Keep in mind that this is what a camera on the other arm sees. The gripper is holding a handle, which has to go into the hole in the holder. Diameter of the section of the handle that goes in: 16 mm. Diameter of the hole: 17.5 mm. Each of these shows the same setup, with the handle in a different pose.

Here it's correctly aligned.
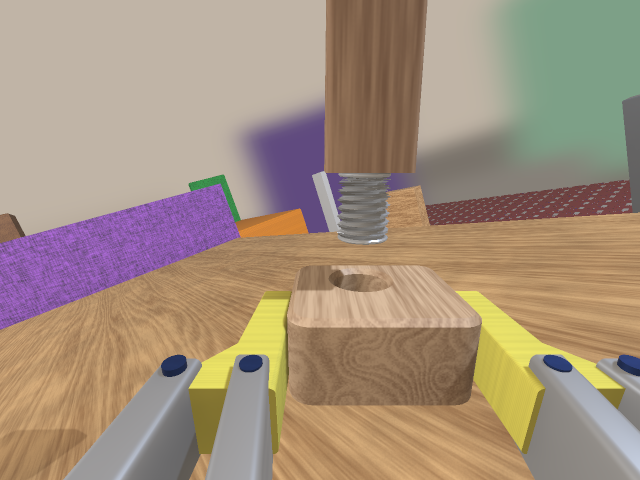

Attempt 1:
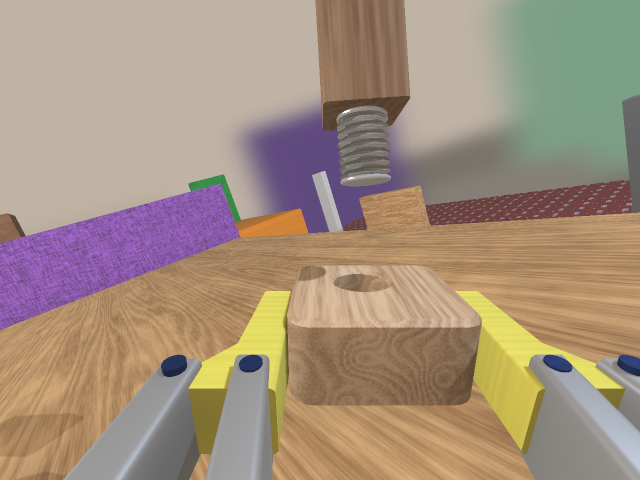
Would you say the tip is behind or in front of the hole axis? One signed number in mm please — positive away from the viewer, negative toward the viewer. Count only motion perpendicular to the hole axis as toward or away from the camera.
3.0

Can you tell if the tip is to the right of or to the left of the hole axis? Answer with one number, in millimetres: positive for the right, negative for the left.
0.4

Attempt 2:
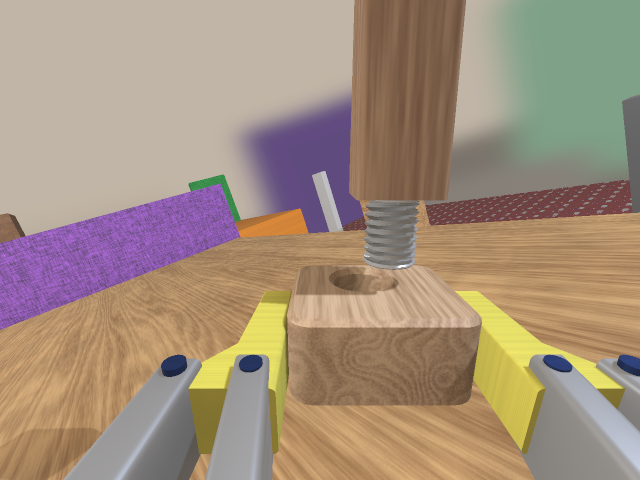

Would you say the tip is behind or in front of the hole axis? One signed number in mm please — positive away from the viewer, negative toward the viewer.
-1.0

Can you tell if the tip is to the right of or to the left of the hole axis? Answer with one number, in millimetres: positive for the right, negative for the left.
8.5

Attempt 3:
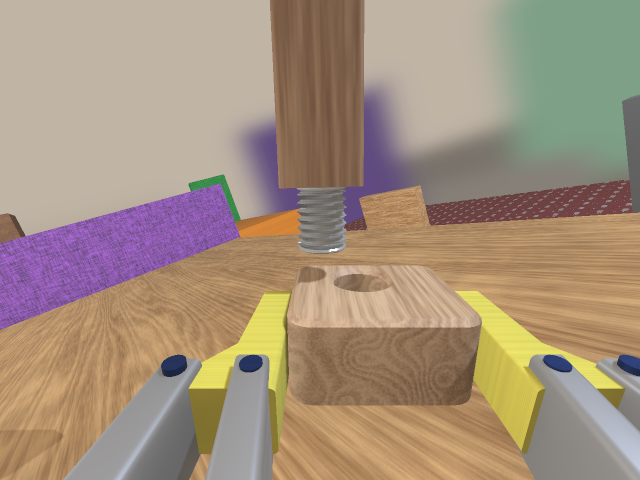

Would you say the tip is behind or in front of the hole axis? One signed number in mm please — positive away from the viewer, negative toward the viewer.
2.6

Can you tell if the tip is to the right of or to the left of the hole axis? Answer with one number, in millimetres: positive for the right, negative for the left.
-12.6
